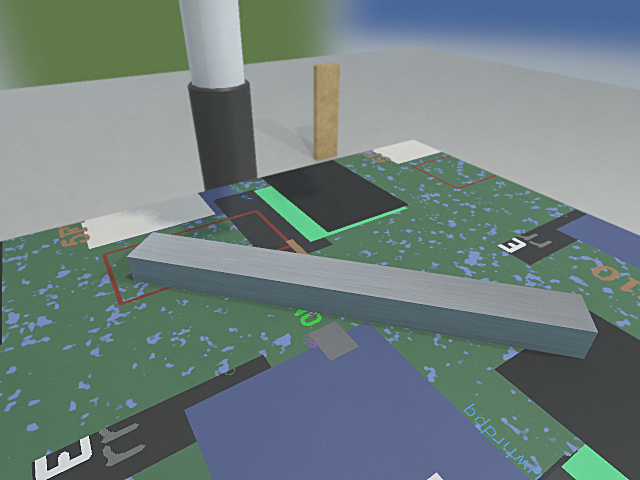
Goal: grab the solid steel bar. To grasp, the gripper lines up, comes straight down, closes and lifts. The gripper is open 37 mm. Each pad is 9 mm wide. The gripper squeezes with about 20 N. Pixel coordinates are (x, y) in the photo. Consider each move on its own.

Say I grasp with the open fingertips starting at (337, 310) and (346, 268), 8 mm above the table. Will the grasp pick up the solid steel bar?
Yes.

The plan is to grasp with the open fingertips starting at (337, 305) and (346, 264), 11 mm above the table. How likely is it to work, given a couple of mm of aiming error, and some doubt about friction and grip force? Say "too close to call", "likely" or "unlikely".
likely

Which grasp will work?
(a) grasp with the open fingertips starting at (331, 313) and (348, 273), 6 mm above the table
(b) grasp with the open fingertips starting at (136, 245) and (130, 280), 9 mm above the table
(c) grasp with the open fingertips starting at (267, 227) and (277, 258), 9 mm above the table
(a)

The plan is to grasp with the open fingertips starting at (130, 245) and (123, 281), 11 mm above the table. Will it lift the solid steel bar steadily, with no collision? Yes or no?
No

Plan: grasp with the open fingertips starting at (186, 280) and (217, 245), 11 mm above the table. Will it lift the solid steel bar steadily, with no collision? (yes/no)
no

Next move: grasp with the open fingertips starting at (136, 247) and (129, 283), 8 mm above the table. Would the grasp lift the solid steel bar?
No.

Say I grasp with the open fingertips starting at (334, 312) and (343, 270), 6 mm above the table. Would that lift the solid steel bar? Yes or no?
Yes

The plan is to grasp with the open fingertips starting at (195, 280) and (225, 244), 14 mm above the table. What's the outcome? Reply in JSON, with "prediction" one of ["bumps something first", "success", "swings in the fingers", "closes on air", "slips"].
{"prediction": "swings in the fingers"}

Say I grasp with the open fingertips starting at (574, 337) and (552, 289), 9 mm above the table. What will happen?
A finger hits the solid steel bar on the way in.
